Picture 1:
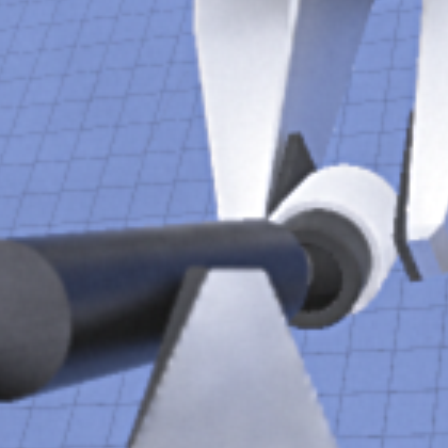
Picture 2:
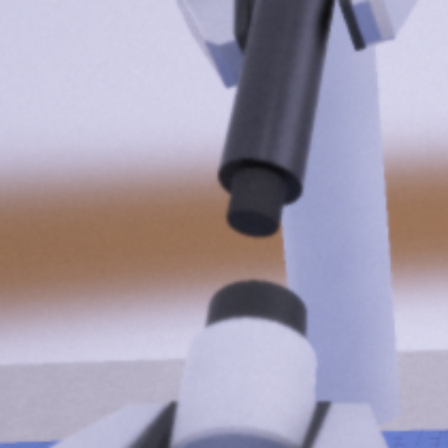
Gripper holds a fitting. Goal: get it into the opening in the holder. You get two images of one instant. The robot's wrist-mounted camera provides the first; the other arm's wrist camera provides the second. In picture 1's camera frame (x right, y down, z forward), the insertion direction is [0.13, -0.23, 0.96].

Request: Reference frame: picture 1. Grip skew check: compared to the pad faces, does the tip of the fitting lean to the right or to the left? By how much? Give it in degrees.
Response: 17° right

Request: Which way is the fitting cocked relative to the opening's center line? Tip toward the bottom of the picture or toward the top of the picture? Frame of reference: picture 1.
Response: Down

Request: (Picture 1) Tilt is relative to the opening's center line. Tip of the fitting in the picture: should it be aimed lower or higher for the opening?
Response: higher

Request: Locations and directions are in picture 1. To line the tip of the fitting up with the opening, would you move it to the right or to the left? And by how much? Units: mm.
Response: 0.1 mm left

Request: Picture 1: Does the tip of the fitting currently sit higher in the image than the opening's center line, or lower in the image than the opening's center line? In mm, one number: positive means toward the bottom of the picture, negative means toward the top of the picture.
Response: -4.6

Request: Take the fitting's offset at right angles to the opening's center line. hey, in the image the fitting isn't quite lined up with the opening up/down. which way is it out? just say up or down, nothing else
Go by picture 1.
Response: up

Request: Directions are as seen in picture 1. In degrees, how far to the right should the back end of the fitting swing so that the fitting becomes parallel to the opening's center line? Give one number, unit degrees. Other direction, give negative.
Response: 10

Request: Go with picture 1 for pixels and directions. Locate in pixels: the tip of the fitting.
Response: [281, 270]

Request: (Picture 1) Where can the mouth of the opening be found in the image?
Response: [306, 279]

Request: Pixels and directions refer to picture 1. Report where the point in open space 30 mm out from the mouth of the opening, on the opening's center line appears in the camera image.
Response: [234, 377]

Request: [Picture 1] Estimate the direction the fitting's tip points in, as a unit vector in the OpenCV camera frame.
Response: [0.29, -0.01, 0.96]

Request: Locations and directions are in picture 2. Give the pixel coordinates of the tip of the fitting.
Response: [252, 224]

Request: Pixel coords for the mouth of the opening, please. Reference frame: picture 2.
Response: [258, 311]

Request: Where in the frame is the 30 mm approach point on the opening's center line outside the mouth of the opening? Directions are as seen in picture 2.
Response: [276, 162]

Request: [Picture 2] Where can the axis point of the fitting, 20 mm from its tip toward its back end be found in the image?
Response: [275, 106]

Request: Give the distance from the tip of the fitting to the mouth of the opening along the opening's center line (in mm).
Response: 11.6

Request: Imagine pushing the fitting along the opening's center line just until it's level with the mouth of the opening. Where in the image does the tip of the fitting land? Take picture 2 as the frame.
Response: [243, 287]

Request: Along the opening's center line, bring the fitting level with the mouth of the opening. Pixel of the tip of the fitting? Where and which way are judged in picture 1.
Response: [306, 239]
